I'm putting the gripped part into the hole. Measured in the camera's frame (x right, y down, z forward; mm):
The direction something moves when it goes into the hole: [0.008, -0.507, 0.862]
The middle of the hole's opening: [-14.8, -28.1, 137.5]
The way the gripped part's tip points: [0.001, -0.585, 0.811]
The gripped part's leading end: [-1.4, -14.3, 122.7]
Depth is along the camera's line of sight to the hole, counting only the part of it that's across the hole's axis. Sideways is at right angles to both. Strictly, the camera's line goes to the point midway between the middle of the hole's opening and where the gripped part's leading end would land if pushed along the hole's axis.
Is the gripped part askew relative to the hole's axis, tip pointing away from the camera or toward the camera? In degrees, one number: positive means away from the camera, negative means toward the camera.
-5
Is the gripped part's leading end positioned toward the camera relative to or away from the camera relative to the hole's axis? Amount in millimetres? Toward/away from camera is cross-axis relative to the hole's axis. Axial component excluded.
Away, 2 mm
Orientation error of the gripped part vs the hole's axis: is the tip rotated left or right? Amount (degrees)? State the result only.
Left, 1°
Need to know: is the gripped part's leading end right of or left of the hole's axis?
Right
